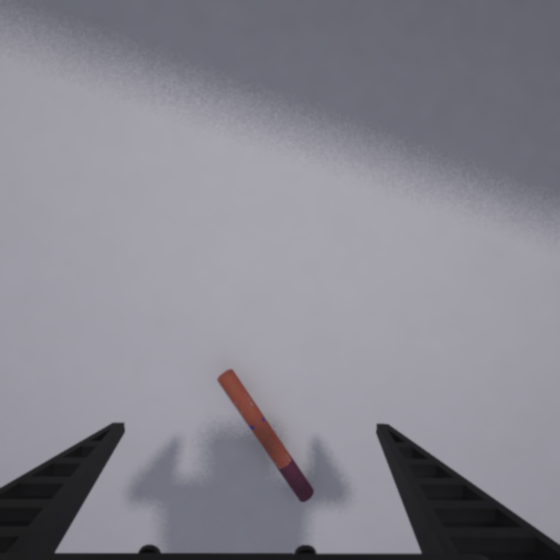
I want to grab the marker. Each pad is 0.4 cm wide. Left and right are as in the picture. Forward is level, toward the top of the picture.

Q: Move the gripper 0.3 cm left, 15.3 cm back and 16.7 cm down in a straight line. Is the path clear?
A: Yes.
